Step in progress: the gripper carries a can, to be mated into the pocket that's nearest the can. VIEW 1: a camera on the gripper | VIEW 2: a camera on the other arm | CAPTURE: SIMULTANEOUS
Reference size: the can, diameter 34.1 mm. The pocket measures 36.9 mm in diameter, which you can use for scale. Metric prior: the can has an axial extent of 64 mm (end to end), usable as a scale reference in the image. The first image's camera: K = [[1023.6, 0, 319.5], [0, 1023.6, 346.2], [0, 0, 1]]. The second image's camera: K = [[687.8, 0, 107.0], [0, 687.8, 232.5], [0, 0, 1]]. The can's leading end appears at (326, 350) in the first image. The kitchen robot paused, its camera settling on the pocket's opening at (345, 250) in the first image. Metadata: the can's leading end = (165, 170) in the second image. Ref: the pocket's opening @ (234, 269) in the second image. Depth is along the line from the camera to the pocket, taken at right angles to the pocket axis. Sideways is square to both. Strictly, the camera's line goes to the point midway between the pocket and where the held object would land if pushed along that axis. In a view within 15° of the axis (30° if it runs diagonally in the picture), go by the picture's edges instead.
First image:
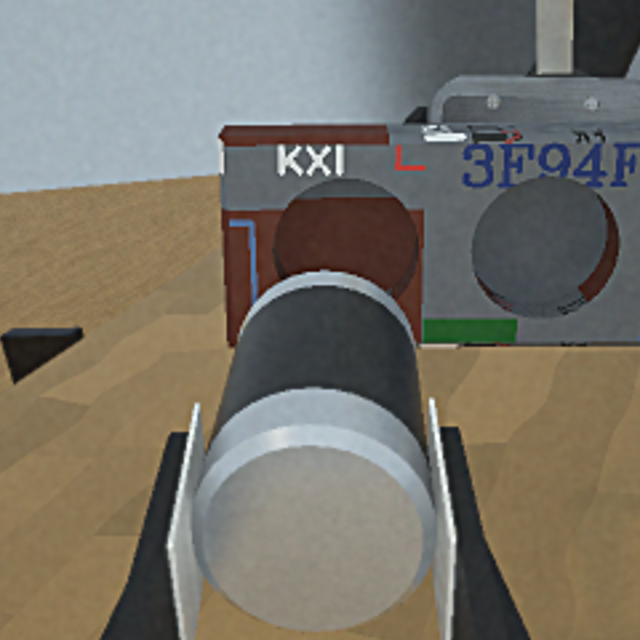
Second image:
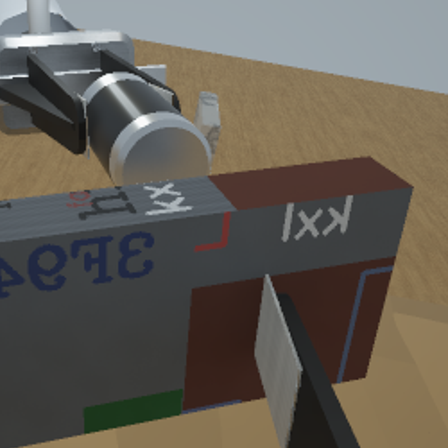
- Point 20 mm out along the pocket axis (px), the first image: (346, 273)
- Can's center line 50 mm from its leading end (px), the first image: (316, 486)
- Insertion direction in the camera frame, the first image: [0.02, -0.36, 0.93]
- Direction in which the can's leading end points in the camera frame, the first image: [0.04, -0.40, 0.92]
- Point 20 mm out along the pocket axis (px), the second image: (204, 230)
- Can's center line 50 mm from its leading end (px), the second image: (126, 122)
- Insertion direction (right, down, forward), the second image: [0.26, 0.49, -0.83]
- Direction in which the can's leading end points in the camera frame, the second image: [0.24, 0.45, -0.86]
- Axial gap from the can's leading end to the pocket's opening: 64.0 mm
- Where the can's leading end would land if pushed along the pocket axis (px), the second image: (247, 274)
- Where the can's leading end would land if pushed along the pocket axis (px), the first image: (330, 259)

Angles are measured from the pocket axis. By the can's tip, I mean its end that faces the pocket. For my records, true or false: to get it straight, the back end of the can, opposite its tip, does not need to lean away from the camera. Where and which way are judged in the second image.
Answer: True

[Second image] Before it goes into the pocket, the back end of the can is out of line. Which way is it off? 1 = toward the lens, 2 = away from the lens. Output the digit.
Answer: 2

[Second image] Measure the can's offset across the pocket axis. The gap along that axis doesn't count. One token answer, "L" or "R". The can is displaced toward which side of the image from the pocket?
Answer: R

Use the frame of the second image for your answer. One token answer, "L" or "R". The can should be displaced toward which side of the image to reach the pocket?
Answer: L

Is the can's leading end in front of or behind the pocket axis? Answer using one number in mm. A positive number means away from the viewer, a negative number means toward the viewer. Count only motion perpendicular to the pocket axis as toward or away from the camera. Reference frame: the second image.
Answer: 4.0
